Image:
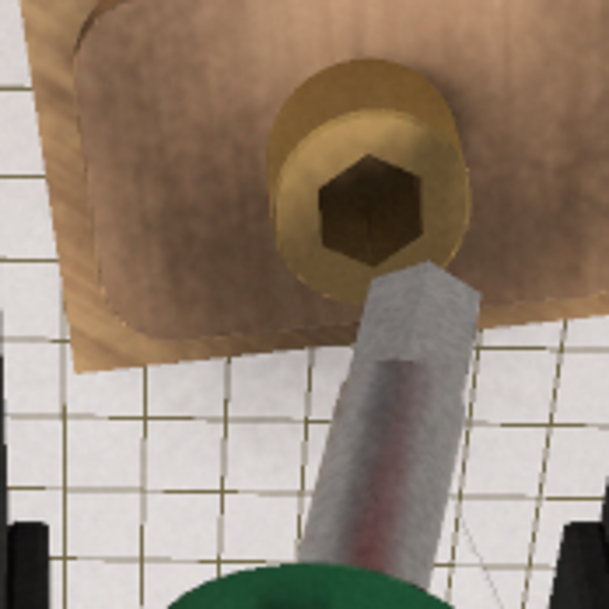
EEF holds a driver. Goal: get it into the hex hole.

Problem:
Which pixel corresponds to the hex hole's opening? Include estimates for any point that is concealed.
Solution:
(370, 211)

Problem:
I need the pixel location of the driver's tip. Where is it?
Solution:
(424, 305)

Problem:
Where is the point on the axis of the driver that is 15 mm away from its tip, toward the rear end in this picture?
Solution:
(388, 463)

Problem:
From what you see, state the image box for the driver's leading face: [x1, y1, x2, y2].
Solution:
[377, 264, 473, 345]

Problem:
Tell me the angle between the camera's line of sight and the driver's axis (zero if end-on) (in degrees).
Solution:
42

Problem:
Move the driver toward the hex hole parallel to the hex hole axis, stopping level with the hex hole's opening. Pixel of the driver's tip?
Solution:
(398, 164)

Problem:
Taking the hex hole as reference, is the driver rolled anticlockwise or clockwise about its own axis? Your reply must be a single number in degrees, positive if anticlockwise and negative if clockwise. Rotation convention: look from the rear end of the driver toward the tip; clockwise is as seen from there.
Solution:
-7

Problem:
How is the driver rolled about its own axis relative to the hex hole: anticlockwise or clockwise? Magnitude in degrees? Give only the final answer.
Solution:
7° clockwise

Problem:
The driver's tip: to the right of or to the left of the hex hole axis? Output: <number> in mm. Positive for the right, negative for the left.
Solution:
+3

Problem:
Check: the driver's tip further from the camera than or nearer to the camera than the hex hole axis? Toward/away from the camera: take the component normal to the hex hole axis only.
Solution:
Nearer

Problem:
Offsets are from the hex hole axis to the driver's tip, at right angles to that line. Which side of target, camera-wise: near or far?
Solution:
Near.

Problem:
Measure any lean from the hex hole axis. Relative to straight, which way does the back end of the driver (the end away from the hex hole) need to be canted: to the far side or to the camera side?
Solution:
Camera side
